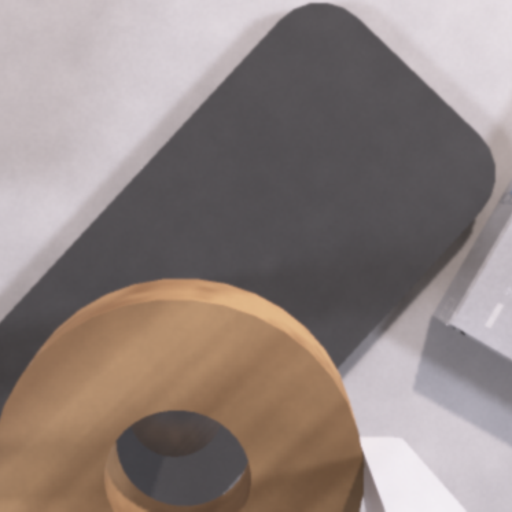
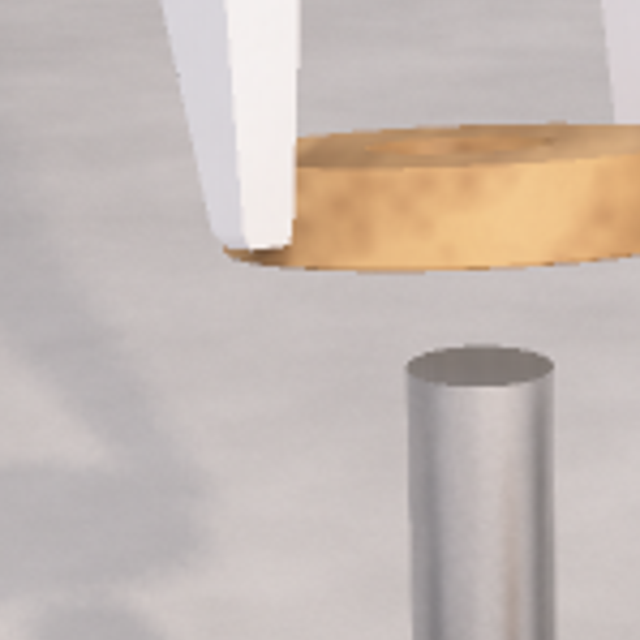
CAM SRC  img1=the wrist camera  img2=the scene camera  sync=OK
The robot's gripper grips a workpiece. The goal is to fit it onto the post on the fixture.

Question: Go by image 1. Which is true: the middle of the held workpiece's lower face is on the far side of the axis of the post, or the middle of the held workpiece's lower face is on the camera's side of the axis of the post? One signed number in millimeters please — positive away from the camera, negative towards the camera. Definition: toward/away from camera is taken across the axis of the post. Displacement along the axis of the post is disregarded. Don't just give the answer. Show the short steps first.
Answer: Image 1: leading end at x=183, y=443, post at x=176, y=410
Image 2: leading end at x=464, y=241, post at x=479, y=366
Let g be the gap along the axis, d the offset away from image 1's camera, and s the offset to the right in image 1
s ≈ 1.1 mm
In image 1 it looks 4.0 mm out along the axis: 0.31 g + 0.95 d - 0.01 s = 4.0
In image 2 it looks 11.0 mm out along the axis: 0.96 g + 0.21 d - 0.18 s = 11.0
Solving: g = 11.6 mm, d = 0.4 mm
Answer: 0.4
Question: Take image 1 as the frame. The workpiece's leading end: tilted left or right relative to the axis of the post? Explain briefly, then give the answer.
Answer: Leading end at x=183, y=443
10 mm back along its center line: x=176, y=485
If it were straight, that would be at x=183, y=475
The difference has a component of 6.2 px left
At about 8.91 px/mm, that's 6.2 / 8.91 = 0.7 mm
Its tail end leans asin(0.7 / 10) = 4° that way, so its leading end points right
Answer: right
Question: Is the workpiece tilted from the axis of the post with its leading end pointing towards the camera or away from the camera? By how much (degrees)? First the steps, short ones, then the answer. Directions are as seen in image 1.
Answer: If it were straight, the workpiece would be seen about 20° from end-on
It's seen about 27° from end-on
Its tail end leans 27 - 20 = 7° away from the camera, so its leading end points towards the camera
Answer: towards, 7°
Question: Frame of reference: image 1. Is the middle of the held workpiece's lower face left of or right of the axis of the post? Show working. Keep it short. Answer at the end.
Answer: Leading end at x=183, y=443, post at x=176, y=410
Gap along the axis ≈ 11.5 mm
Pushed straight on, it lands at x=183, y=413
Its miss has a component of 8.0 px right
Scale that way ≈ 7.24 px/mm
Offset = 8.0 / 7.24 = 1.1 mm
Answer: right
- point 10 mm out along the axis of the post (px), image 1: x=175, y=435
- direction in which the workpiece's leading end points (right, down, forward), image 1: [0.00, -0.16, 0.99]
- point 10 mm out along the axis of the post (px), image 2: x=478, y=257
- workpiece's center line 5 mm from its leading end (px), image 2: x=462, y=185
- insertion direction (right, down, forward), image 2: [0.03, 0.97, 0.24]
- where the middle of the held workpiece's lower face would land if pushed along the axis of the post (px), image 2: x=466, y=367
